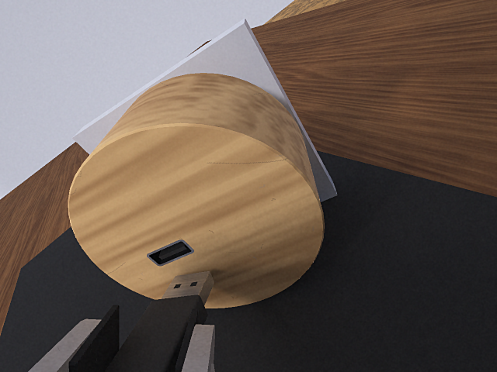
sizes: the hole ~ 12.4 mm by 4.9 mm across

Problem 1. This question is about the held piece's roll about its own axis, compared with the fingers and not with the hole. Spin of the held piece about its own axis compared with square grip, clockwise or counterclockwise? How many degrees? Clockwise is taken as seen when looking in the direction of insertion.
20° counterclockwise

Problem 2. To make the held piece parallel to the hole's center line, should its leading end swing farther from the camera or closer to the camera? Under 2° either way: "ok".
closer

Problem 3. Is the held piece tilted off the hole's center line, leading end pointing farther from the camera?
yes

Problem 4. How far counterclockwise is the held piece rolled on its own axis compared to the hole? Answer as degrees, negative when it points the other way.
-13

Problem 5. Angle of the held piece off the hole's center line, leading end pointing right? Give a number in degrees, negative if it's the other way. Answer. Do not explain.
13

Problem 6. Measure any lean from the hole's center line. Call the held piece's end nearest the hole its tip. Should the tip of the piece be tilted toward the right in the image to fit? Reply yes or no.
no

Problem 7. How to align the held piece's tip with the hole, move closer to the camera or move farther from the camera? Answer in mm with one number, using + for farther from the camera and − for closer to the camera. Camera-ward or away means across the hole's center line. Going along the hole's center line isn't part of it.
-8

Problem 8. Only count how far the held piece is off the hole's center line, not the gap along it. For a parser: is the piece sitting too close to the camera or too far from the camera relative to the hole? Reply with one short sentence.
It is too far from the camera.
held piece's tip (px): [194, 279]
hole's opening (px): [170, 253]
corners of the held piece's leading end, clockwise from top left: [175, 275], [210, 270], [214, 282], [180, 287]
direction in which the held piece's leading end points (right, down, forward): [0.18, -0.36, 0.92]
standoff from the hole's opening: 1 mm
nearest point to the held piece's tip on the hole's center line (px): [169, 257]
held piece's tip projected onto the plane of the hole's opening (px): [195, 275]
